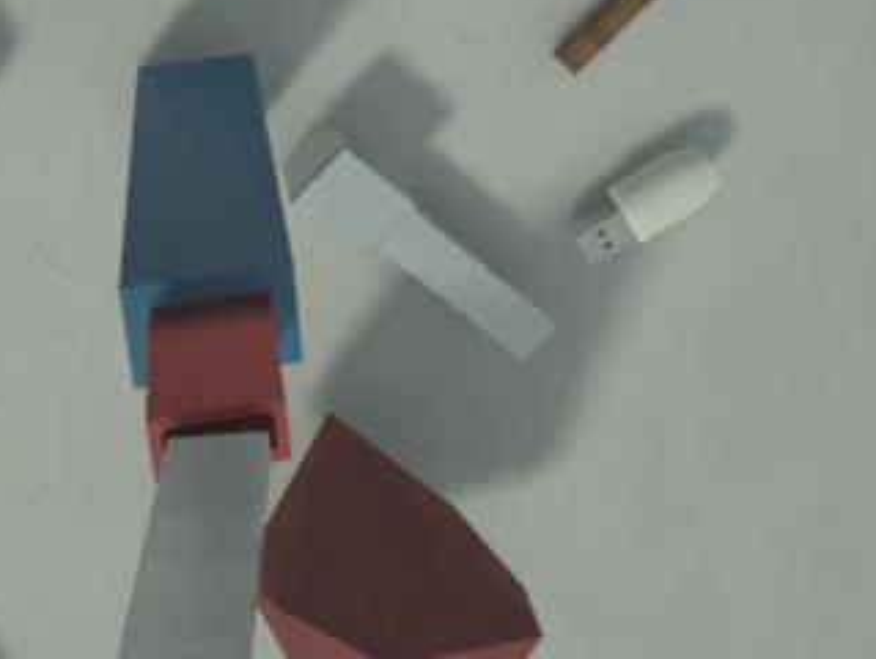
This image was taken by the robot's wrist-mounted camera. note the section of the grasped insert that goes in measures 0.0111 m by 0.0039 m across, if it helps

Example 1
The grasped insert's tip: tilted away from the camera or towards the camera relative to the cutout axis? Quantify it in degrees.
Towards, 1°

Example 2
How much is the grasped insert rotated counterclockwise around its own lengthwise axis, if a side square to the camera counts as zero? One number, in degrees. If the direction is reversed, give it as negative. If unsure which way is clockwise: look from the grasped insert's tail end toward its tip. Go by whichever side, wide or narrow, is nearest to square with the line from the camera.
14

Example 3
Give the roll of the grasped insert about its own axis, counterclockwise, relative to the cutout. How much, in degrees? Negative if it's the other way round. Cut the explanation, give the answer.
1

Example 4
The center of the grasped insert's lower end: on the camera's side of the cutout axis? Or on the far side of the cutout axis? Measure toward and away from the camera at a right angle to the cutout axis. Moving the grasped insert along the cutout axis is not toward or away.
Camera's side

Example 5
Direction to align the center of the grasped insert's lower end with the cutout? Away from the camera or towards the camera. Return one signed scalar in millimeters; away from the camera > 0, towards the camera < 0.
1.0

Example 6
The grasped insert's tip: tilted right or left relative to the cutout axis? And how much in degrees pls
Right, 9°

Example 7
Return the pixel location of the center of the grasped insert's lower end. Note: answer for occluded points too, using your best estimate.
(220,445)

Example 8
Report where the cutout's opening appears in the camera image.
(220,440)

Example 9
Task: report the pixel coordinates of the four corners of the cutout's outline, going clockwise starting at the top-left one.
(159,430), (274,410), (278,451), (165,470)

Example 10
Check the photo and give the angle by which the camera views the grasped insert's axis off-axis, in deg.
40°

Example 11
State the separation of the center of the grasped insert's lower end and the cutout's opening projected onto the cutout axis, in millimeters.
1.9 mm

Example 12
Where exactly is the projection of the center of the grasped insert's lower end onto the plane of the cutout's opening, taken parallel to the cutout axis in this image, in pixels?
(219,433)

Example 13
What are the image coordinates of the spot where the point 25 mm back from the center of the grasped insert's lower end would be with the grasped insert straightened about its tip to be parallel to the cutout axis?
(231,635)
